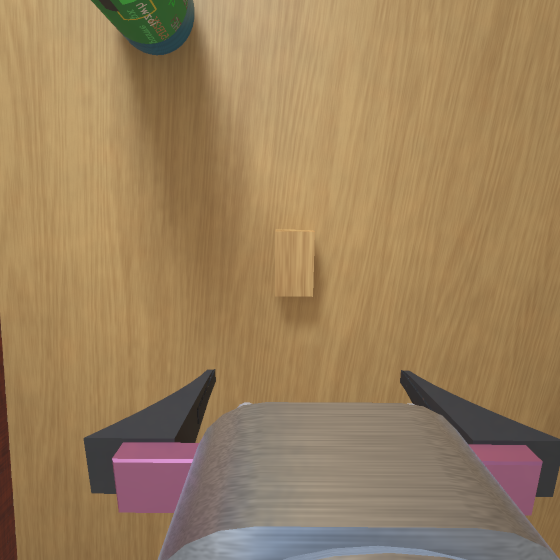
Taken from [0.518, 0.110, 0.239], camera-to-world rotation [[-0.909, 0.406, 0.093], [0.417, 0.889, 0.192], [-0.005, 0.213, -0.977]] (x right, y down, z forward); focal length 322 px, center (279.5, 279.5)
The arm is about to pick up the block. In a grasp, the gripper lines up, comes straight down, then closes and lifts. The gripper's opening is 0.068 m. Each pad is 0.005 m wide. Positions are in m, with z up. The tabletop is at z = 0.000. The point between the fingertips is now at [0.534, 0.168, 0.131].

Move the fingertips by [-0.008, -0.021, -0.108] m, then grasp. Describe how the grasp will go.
The fingers miss it, and close on air.

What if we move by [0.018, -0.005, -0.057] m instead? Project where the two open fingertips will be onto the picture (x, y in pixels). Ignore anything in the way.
[203, 327] and [328, 328]

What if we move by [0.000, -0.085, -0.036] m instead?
[142, 167] and [301, 168]

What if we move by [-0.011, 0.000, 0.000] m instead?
[243, 363] and [429, 364]

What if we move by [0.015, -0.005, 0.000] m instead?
[173, 379] and [357, 380]

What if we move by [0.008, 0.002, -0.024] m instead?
[213, 358] and [365, 358]

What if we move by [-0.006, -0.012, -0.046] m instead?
[233, 305] and [369, 305]

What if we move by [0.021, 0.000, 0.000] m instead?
[164, 396] and [346, 397]
